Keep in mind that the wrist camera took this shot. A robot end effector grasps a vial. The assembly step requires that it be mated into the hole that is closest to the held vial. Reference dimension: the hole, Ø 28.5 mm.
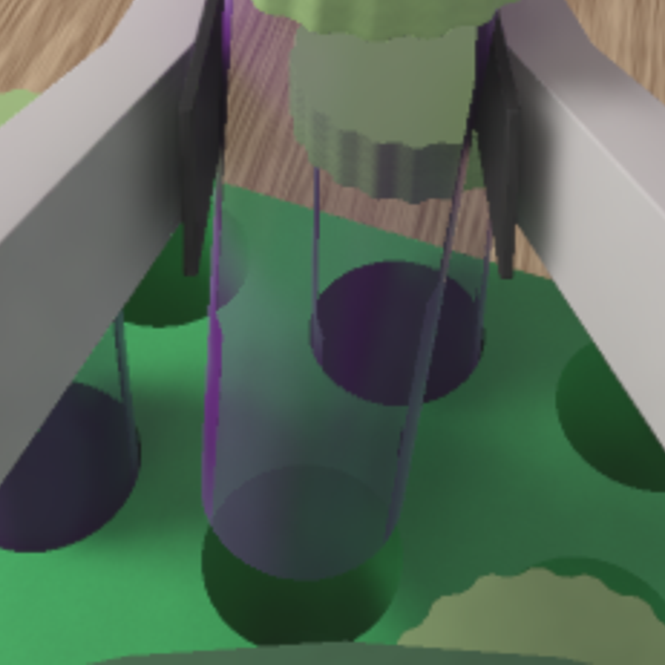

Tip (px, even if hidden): (302, 486)
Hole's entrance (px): (302, 554)
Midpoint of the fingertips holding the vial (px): (351, 45)
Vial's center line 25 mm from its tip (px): (316, 373)
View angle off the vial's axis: 32 degrees
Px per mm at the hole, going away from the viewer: 6.7
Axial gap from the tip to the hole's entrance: 16.8 mm
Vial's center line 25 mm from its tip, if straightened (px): (302, 372)
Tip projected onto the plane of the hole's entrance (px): (302, 554)

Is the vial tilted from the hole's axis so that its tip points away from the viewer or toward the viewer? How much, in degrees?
0 degrees

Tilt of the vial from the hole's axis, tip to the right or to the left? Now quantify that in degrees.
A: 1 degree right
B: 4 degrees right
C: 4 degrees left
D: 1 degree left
C

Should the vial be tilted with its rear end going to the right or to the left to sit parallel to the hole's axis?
Left
